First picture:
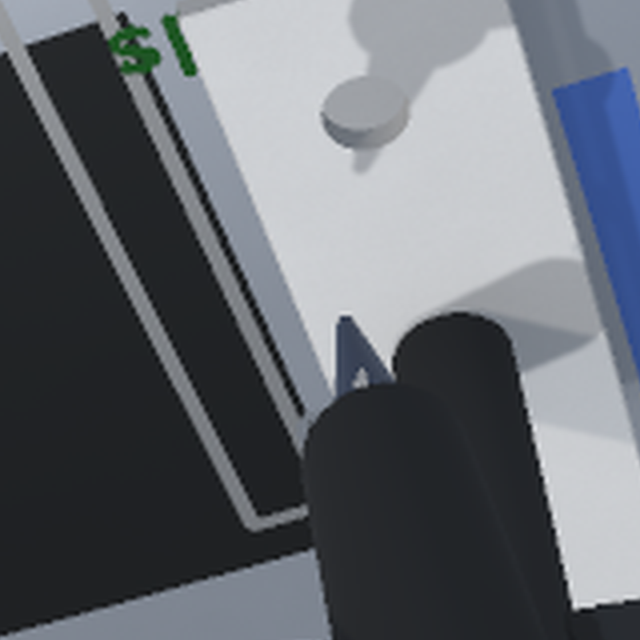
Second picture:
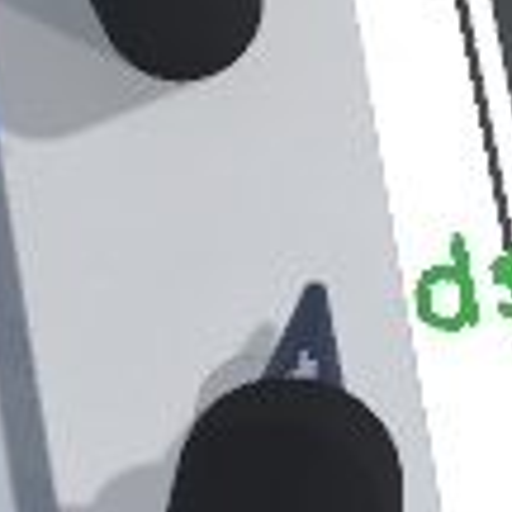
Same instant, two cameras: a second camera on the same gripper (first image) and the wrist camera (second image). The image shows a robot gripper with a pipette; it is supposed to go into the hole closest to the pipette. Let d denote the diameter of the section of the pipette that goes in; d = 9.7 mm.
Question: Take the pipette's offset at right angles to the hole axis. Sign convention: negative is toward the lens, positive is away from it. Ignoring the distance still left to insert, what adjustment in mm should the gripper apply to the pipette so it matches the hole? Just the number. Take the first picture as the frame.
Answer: -9.8
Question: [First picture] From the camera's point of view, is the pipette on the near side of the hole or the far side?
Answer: The far side.
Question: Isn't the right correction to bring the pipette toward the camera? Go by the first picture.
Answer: Yes
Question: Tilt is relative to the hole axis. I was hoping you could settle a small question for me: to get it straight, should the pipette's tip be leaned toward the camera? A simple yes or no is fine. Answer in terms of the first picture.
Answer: Yes
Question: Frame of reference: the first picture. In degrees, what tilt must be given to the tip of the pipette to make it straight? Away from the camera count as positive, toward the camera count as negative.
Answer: -22°
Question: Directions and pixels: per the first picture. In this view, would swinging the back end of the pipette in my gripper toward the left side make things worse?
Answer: No
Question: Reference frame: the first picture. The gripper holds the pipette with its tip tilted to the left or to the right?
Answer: The tip is tilted to the left.
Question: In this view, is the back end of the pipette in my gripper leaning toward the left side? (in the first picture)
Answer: No
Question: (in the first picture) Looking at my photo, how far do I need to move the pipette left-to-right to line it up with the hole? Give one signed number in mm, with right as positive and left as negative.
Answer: +6.1 mm
